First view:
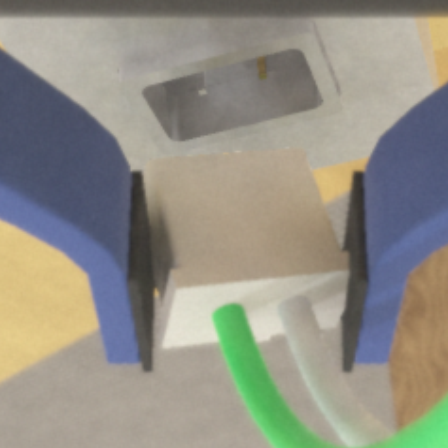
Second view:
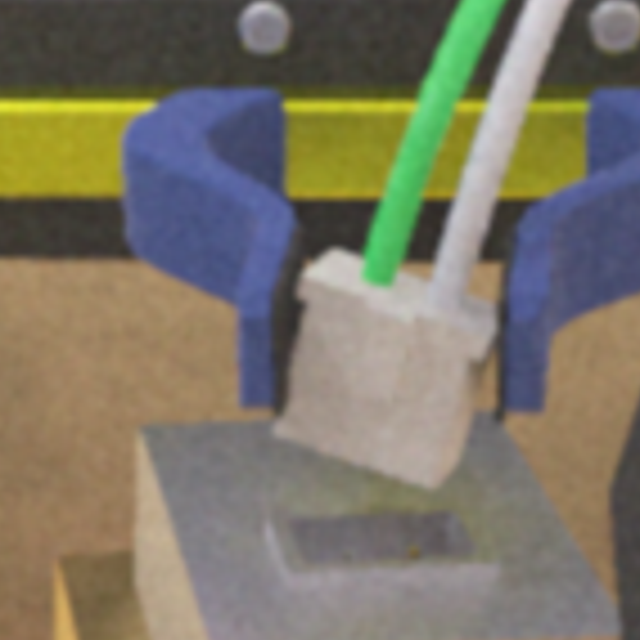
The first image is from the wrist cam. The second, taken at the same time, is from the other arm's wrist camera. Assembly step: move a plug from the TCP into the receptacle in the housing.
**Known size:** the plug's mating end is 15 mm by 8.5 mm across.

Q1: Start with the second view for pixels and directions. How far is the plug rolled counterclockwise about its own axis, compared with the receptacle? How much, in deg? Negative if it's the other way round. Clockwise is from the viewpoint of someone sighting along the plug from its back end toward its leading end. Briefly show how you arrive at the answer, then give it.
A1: Across its leading end, its midline runs from (284, 419) to (446, 477)
Matched to the receptacle, that would run from (281, 435) to (447, 460)
So it's rolled about 29° clockwise
Answer: -29
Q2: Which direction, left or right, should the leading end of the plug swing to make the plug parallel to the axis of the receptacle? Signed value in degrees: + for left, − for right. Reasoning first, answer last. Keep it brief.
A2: Leading end at (365, 448)
10 mm back along its center line: (395, 341)
If it were straight, that would be at (372, 340)
The difference has a component of 23.7 px right
At about 11.93 px/mm, that's 23.7 / 11.93 = 2.0 mm
Its back end leans asin(2.0 / 10) = 12° that way, so its leading end points left
Answer: -12
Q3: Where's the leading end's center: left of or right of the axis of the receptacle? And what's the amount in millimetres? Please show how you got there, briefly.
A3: Leading end at (365, 448), receptacle at (381, 536)
Gap along the axis ≈ 8.8 mm
Pushed straight in, it lands at (359, 539)
Its miss has a component of 22.2 px left
Scale that way ≈ 11.43 px/mm
Offset = 22.2 / 11.43 = 1.9 mm
Answer: Left, 1.9 mm
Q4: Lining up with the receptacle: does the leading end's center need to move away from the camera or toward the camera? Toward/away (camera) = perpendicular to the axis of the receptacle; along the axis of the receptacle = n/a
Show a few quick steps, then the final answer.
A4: The second view: leading end at (365, 448), receptacle at (381, 536)
The first view: leading end at (219, 181), receptacle at (233, 97)
Let g be the gap along the axis, d the offset away from the second view's camera, and s the offset to the right in the second view
s ≈ -1.9 mm
In the second view it looks 7.5 mm out along the axis: 0.9 g + 0.44 d = 7.5
In the first view it looks 7.4 mm out along the axis: 0.78 g - 0.62 d - 0.01 s = 7.4
Solving: g = 8.8 mm, d = -0.9 mm
Answer: Away
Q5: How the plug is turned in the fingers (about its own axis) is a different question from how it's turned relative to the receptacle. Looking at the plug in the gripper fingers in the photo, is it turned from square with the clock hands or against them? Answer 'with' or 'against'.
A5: with
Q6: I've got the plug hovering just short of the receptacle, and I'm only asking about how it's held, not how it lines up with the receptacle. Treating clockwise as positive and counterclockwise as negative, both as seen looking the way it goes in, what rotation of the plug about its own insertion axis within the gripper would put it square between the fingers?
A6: -11°
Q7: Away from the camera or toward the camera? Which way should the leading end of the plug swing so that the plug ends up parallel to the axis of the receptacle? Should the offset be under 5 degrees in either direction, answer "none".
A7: none
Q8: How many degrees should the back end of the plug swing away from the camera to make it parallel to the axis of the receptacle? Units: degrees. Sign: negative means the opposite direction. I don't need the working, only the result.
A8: -2
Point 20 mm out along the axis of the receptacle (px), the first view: (247, 280)
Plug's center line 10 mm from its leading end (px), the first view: (247, 268)
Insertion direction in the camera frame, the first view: [-0.07, -0.91, 0.42]
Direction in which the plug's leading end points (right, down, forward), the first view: [-0.26, -0.85, 0.45]
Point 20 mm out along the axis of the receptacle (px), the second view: (396, 324)
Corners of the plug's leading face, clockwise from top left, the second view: (269, 434), (299, 406), (459, 462), (433, 492)
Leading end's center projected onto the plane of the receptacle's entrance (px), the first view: (213, 104)
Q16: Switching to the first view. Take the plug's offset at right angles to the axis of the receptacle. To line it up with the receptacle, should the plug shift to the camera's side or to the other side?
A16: the camera's side
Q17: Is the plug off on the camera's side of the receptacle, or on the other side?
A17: the other side
